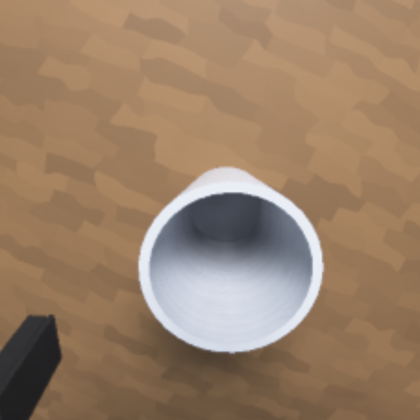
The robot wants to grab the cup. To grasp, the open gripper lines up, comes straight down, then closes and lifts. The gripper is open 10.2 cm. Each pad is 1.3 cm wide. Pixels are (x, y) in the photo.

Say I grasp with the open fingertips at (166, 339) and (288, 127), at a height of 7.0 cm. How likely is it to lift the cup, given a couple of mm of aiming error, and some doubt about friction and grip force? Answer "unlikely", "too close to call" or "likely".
likely
